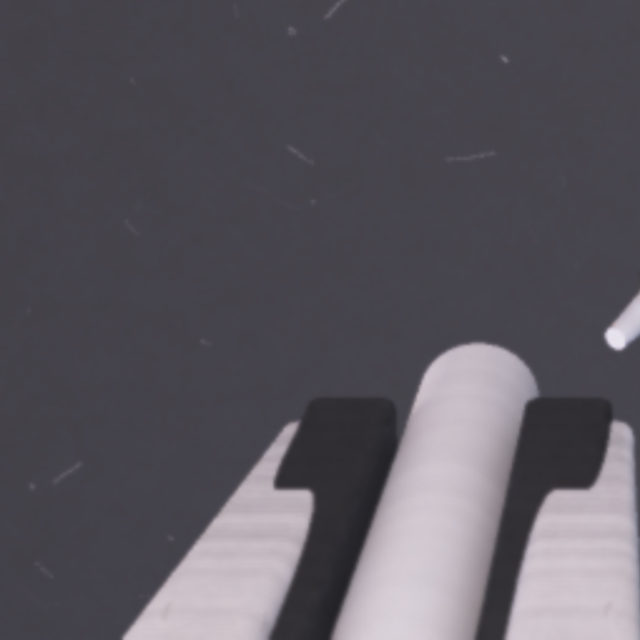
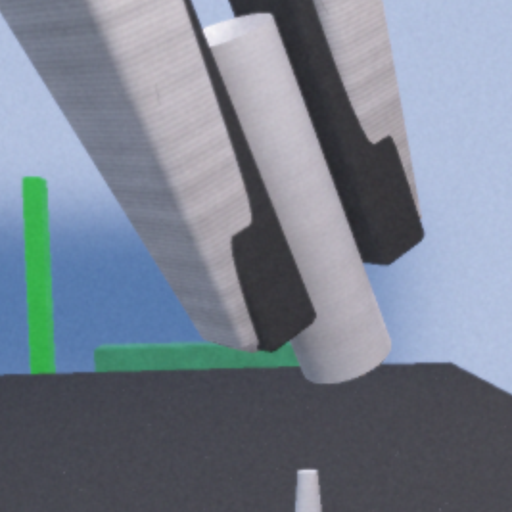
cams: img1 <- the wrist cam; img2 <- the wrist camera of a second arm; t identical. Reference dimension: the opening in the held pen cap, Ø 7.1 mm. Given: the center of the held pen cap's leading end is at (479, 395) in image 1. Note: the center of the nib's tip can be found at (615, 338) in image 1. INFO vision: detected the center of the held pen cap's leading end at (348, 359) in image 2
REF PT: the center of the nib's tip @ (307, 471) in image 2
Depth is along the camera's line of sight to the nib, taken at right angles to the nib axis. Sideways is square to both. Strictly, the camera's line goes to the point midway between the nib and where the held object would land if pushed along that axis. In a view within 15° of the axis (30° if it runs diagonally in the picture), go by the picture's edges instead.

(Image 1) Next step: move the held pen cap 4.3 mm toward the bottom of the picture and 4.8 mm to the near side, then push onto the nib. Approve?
No. Swing the held pen cap's back end 18° toward the top of the picture and 25° to the far side, pivoting on its leading end. Then make that move, and push it straight on.
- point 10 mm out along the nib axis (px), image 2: (305, 374)
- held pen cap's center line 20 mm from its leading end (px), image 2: (282, 190)
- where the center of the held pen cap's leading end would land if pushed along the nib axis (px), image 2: (349, 462)
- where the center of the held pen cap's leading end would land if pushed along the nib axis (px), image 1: (556, 326)
